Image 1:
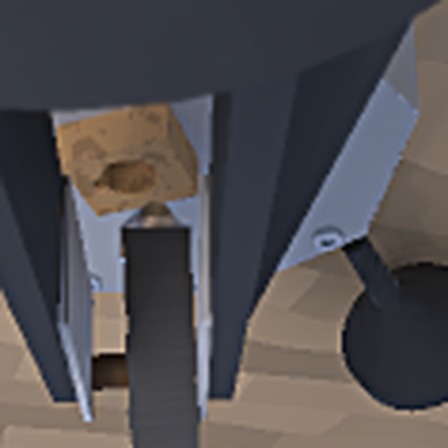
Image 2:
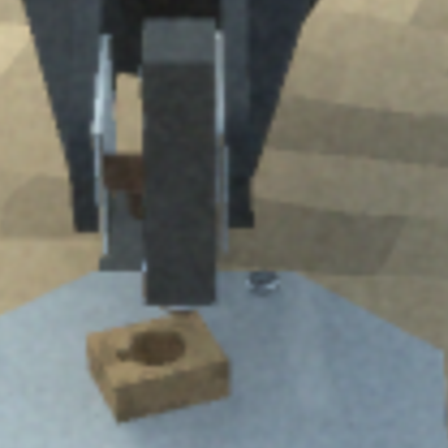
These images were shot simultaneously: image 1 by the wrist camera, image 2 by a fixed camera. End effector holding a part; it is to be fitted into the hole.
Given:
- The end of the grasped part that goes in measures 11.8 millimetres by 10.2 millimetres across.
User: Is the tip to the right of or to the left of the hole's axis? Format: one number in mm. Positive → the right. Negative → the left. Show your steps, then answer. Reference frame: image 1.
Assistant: Tip at [155, 207], hole at [130, 180]
Gap along the axis ≈ 6.8 mm
Pushed straight in, it lands at [155, 174]
Its miss has a component of 25.2 px to the right
Scale that way ≈ 5.44 px/mm
Offset = 25.2 / 5.44 = 4.6 mm
Answer: 4.6

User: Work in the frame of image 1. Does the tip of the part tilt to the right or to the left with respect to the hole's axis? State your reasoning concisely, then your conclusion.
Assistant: Tip at [155, 207]
30 mm back along its center line: [162, 368]
If it were straight, that would be at [155, 361]
The difference has a component of 7.2 px to the right
At about 5.67 px/mm, that's 7.2 / 5.67 = 1.3 mm
Its rear end leans asin(1.3 / 30) = 2° that way, so its tip points to the left
Answer: Left

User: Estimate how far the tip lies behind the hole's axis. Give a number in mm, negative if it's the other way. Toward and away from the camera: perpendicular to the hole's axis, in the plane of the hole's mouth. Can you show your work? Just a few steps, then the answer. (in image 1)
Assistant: Image 1: tip at [155, 207], hole at [130, 180]
Image 2: tip at [181, 309], hole at [156, 347]
Let g be the gap along the axis, d the offset away from image 1's camera, and s the offset to the right in image 1
s ≈ 4.6 mm
In image 1 it looks 4.5 mm out along the axis: 0.83 g + 0.56 d - 0.01 s = 4.5
In image 2 it looks 6.4 mm out along the axis: 0.83 g - 0.56 d - 0.05 s = 6.4
Solving: g = 6.7 mm, d = -1.9 mm
Answer: -1.9

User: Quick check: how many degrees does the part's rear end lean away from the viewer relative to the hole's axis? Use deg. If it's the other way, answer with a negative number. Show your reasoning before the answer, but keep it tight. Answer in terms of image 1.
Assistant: If it were straight, the part would be seen about 57° from end-on
It's seen about 64° from end-on
Its rear end leans 64 - 57 = 7° away from the viewer, so its tip points toward the viewer
Answer: 7

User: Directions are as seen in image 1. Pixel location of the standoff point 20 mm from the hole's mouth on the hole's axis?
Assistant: [129, 278]

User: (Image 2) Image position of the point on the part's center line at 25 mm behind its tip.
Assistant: [180, 196]

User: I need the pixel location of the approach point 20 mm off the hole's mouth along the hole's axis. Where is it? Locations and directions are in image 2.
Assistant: [150, 252]

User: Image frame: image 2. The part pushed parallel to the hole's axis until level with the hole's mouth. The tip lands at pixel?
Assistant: [183, 341]

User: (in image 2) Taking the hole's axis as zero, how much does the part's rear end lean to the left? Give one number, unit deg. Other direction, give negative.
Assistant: -2

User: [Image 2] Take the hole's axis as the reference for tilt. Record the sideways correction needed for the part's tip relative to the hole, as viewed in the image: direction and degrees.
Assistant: Right, 2°
